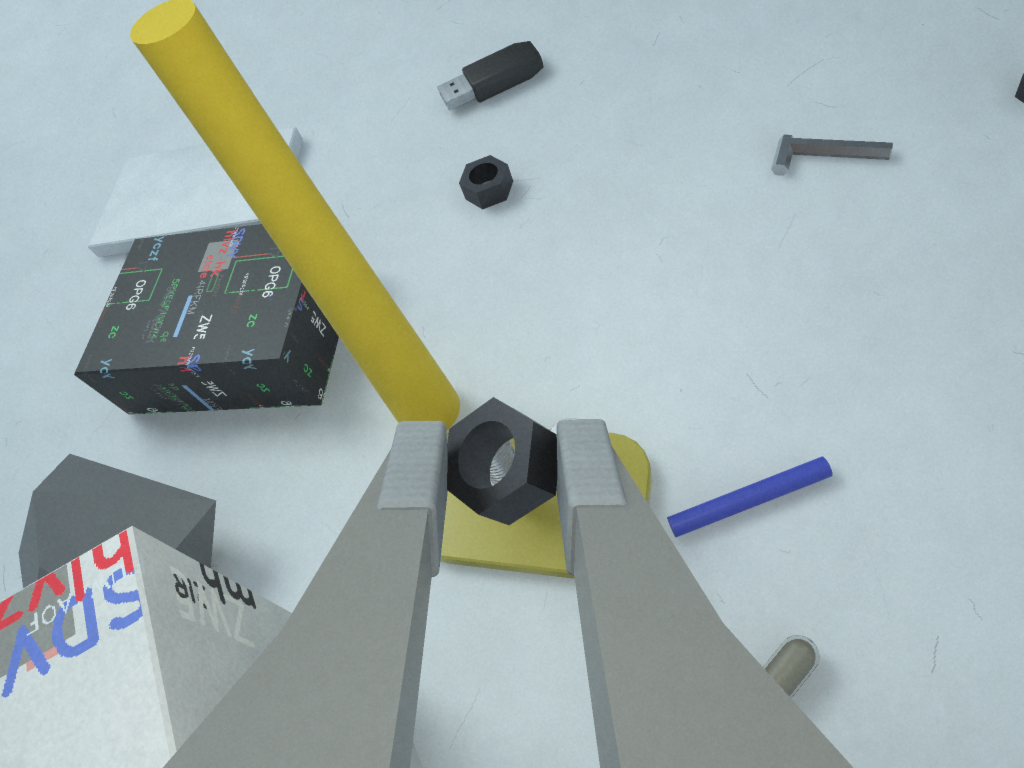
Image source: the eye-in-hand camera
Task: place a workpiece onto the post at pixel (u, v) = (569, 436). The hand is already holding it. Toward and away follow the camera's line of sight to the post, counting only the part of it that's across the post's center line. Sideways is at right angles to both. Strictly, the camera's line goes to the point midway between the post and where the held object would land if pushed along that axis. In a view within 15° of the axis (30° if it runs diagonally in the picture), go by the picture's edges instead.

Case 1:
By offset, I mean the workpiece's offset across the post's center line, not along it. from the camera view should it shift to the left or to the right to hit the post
to the right

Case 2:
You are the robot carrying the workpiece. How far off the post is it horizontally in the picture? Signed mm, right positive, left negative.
-11.4 mm

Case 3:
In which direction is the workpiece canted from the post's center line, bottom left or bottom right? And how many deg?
21.1 degrees right

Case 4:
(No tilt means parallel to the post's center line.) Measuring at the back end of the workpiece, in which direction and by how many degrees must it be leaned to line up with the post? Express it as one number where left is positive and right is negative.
-21.1°

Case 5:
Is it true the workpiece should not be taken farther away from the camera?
No

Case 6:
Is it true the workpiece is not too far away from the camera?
Yes
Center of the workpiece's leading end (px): [516, 468]
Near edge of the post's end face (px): [577, 453]
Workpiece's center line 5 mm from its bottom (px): [499, 460]
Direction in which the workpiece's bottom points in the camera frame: [0.56, 0.34, 0.76]
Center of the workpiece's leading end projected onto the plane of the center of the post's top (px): [562, 549]
